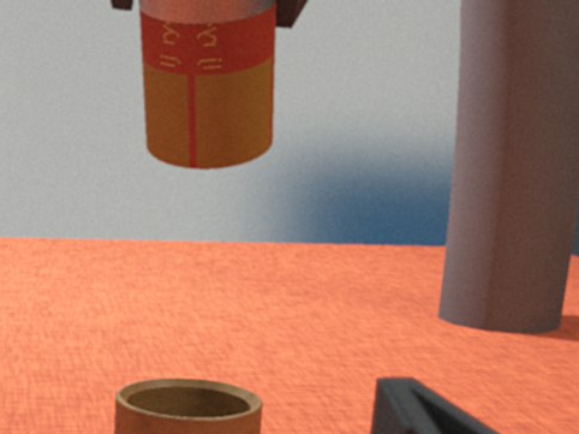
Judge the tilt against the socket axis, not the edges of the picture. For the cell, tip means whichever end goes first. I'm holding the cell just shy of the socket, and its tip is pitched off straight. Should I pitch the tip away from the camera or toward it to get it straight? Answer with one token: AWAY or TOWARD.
TOWARD
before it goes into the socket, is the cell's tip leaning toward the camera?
no
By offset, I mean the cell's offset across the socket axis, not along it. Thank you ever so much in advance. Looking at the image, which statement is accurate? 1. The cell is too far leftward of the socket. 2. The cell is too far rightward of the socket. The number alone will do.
2
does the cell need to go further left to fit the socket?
yes
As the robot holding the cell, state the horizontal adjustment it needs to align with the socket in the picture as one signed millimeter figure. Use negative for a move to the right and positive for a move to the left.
+1 mm
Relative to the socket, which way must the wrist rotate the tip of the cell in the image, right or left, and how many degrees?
Left, 4 degrees
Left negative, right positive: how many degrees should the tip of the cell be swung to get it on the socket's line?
-4°
